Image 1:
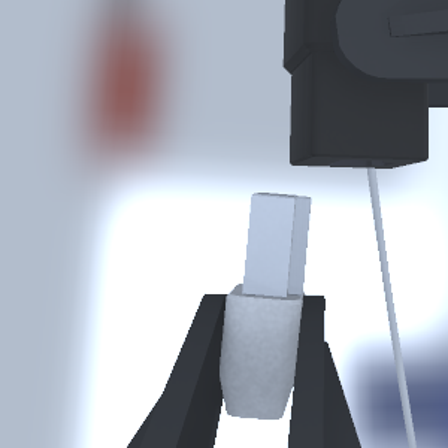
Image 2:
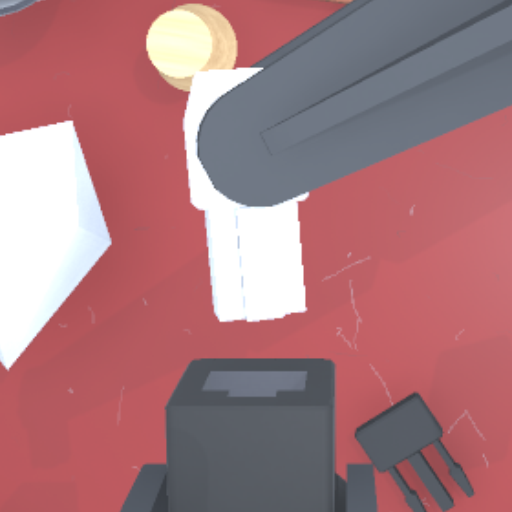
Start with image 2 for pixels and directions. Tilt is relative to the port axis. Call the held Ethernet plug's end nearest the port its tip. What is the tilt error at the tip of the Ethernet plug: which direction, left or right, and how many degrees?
Right, 4°
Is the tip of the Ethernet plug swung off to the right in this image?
Yes.
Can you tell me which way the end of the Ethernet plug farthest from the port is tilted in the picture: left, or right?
Left
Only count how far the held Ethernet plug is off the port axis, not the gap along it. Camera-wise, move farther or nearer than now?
Nearer
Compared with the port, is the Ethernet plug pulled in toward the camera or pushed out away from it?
Pushed out
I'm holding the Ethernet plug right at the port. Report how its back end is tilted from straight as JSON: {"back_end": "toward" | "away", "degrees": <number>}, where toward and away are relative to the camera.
{"back_end": "away", "degrees": 3}
